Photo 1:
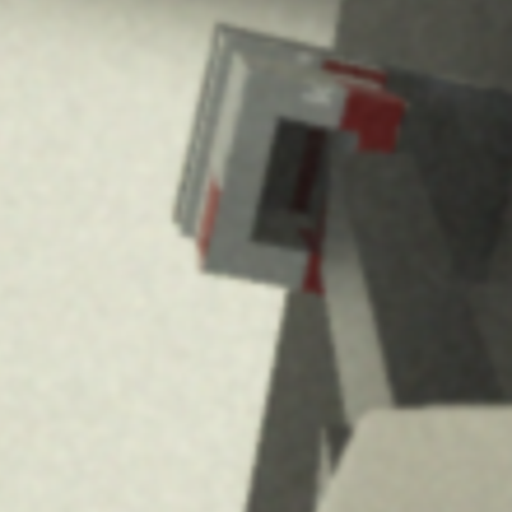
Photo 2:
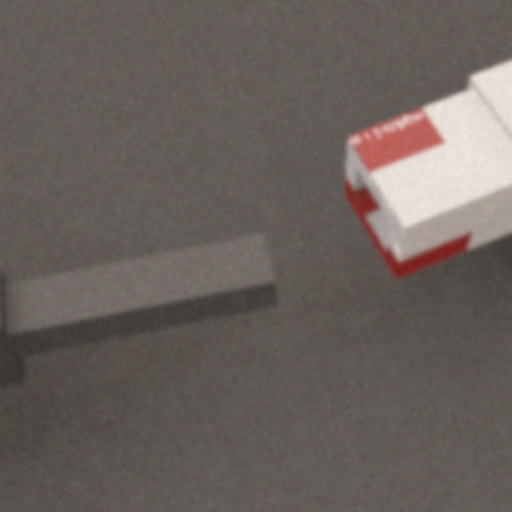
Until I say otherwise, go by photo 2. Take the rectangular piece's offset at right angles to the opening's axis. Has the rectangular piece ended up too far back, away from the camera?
Yes
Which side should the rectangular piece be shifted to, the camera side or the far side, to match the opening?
The camera side, 2.3 mm.
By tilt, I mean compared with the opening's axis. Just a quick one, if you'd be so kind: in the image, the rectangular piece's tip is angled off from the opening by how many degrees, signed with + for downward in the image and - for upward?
+11°
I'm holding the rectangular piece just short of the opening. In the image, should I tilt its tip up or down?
Up
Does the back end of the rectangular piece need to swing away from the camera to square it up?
No
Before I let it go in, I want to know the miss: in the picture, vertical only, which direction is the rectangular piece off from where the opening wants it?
Down
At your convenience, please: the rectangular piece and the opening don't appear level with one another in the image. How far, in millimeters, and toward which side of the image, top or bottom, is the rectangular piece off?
Toward the bottom, 4.0 mm
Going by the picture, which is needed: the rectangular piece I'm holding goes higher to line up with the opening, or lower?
higher
